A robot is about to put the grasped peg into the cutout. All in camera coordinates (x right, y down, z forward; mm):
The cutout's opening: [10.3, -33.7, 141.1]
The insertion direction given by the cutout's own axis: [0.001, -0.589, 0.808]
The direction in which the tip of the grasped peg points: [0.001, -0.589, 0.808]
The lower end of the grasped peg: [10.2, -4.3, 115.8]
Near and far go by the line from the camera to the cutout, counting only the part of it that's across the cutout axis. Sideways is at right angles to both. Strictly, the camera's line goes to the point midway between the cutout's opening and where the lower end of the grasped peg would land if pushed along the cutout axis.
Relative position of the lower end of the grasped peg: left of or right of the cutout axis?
Left
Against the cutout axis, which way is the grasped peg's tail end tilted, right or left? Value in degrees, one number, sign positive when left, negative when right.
0
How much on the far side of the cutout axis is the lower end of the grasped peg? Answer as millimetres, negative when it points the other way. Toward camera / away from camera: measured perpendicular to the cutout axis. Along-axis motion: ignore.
8.8
